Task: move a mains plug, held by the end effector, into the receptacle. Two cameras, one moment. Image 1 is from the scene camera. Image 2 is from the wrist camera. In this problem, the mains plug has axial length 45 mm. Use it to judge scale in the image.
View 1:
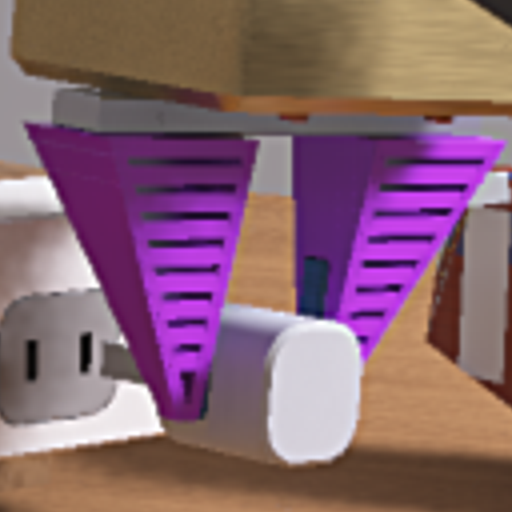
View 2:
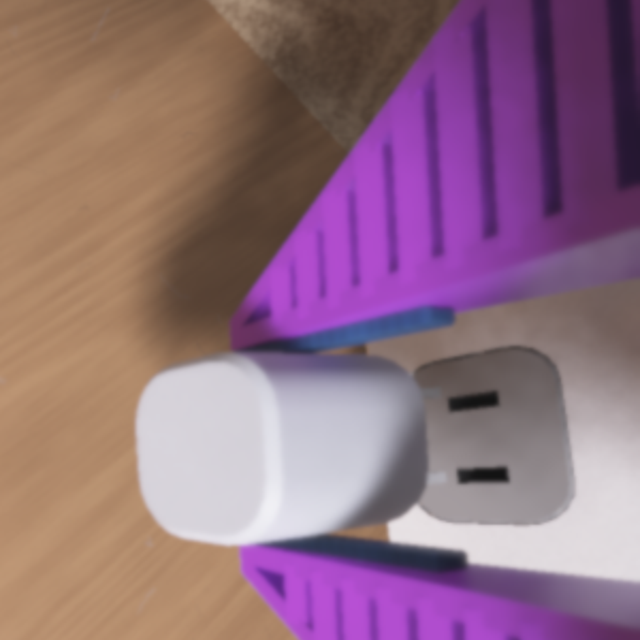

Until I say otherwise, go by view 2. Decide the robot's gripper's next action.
Turn the mains plug 3° counterclockwise, as seen from its rear end. Shift the mains plug 1 mm down in the image and 3 mm away from the camera. Then push it straight in.
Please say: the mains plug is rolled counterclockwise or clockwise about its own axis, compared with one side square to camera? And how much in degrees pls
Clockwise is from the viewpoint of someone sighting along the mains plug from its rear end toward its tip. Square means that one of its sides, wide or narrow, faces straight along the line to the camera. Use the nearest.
Clockwise, 1°
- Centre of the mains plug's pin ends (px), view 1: [130, 356]
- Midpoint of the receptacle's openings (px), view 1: [58, 357]
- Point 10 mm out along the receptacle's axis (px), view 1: [96, 366]
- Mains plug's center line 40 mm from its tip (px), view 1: [294, 391]
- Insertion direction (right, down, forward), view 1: [-0.71, -0.15, 0.69]
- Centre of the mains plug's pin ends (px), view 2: [422, 435]
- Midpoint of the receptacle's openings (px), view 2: [477, 438]
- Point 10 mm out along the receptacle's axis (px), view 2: [438, 440]
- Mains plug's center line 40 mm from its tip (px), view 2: [222, 448]
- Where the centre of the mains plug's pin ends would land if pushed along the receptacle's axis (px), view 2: [501, 432]
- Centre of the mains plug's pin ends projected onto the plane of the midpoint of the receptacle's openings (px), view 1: [56, 338]
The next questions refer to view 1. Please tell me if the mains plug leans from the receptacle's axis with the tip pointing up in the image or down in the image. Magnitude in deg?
Down, 1°
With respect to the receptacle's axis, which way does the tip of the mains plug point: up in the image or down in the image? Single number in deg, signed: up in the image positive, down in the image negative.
-1
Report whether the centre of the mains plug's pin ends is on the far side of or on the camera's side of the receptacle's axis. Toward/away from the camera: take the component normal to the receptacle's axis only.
Camera's side
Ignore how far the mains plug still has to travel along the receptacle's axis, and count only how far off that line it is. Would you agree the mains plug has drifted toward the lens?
Yes
